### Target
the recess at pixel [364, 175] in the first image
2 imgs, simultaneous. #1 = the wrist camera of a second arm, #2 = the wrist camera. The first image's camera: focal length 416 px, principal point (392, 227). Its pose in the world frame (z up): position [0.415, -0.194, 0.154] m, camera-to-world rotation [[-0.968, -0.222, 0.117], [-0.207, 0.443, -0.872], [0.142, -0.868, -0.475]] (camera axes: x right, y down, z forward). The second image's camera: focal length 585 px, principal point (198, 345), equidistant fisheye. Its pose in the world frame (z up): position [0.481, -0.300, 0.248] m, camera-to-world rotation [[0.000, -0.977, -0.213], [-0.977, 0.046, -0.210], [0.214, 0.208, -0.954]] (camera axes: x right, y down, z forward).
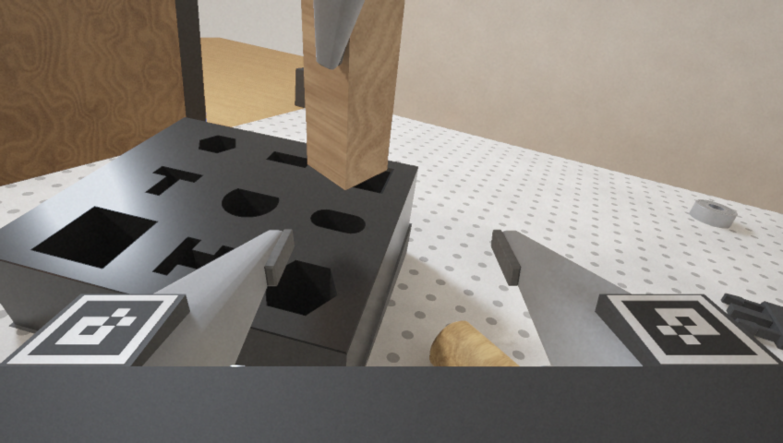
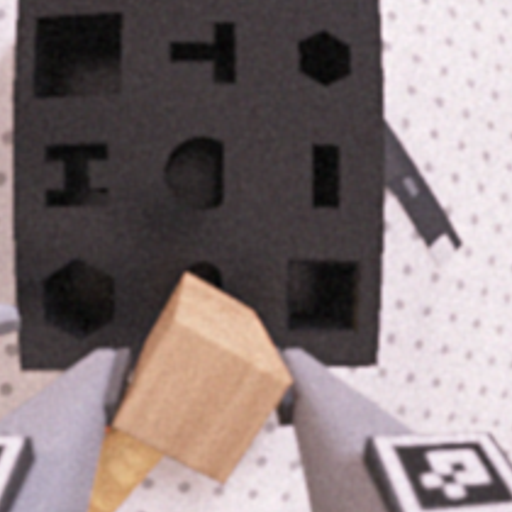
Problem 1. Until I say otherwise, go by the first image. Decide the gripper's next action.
Tilt the held block's tail end 3 degrees farther from the camera, pivoting on its leading end. Roll it 30 degrees counterclockwise, as seen from its tail end. Shift the held block 7.2 mm right and 40.4 mm farther from the camera. Then slide it straight in.
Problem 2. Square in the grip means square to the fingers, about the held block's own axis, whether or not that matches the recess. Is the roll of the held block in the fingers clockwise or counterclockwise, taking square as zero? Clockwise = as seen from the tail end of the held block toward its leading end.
Clockwise
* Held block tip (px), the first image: (347, 168)
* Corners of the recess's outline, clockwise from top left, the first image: (350, 161), (391, 169), (380, 191), (335, 182)
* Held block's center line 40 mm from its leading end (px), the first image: (351, 57)
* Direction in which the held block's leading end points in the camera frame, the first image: [-0.10, 0.75, 0.65]
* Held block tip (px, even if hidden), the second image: (200, 325)
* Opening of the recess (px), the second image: (323, 297)
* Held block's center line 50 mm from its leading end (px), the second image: (200, 375)
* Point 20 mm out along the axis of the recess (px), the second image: (341, 307)
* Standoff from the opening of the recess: 27.0 mm
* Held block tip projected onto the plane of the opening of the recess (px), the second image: (195, 309)
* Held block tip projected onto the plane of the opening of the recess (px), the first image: (344, 226)
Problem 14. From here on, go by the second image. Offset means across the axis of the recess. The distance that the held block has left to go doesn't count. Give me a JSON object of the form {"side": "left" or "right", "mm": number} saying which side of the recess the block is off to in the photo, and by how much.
{"side": "left", "mm": 40.8}
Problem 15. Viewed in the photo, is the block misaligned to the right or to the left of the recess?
Left
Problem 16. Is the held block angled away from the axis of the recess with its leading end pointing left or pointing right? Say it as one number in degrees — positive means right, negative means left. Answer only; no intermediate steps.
+3
